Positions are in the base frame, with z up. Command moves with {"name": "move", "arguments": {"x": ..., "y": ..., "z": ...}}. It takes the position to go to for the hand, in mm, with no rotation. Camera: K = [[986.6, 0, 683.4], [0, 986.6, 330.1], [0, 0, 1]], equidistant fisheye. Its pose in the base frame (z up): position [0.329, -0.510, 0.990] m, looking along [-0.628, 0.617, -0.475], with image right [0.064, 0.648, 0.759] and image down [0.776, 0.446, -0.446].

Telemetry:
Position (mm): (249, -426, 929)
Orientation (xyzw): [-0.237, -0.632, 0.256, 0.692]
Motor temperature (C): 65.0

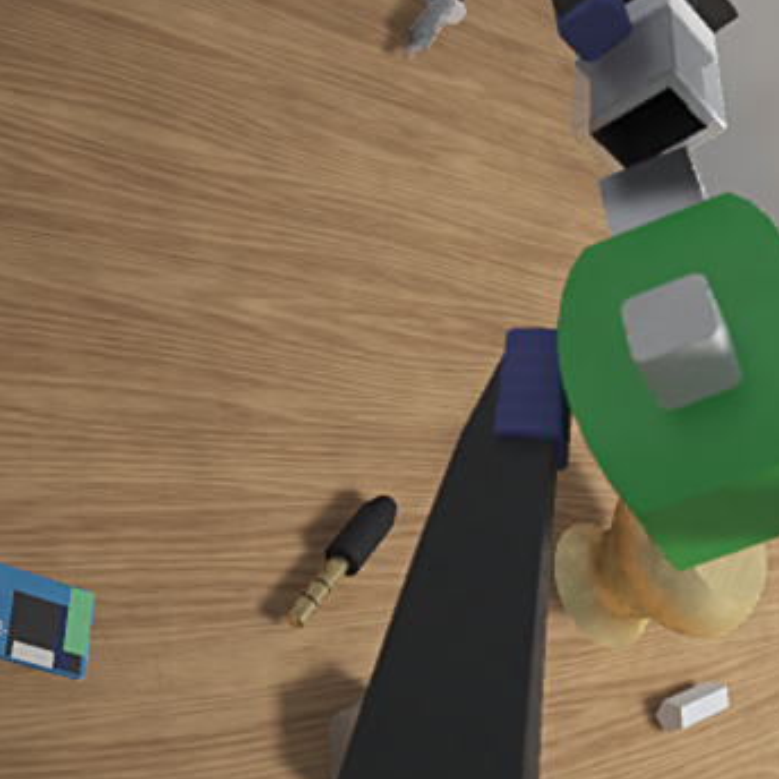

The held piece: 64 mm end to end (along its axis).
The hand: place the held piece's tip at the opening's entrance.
{"name": "move", "arguments": {"x": 245, "y": -432, "z": 934}}
